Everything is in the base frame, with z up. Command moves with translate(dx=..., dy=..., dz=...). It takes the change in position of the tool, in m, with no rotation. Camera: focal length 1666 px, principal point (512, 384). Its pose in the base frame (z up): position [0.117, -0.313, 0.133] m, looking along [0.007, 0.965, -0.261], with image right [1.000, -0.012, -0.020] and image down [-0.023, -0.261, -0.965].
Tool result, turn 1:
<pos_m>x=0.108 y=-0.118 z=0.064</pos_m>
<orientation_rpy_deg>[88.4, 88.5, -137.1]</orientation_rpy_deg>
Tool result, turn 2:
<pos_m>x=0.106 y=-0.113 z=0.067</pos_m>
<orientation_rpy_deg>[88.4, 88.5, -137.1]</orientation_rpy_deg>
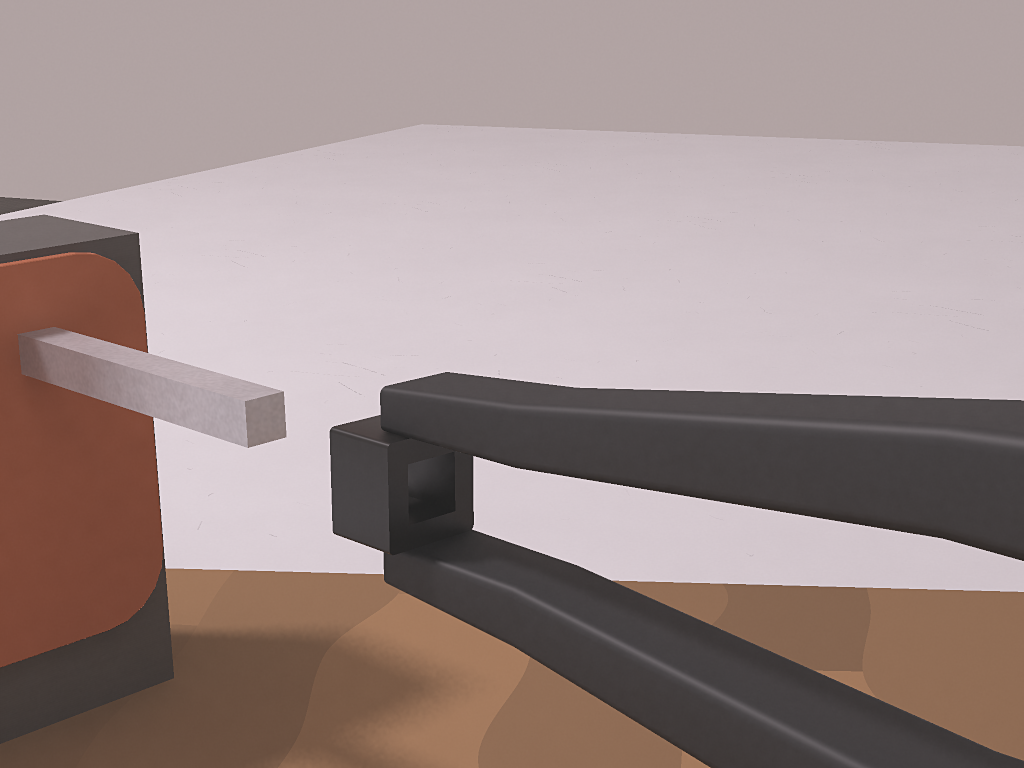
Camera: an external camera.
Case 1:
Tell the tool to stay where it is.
translate(dx=0.000, dy=0.000, dz=0.000)
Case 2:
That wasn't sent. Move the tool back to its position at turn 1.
translate(dx=0.002, dy=-0.005, dz=-0.003)
